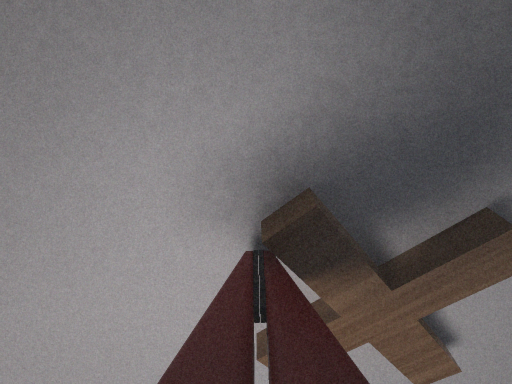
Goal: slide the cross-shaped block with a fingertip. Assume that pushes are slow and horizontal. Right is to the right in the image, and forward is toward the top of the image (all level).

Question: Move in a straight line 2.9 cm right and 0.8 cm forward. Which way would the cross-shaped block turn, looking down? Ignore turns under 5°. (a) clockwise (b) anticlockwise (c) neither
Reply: a
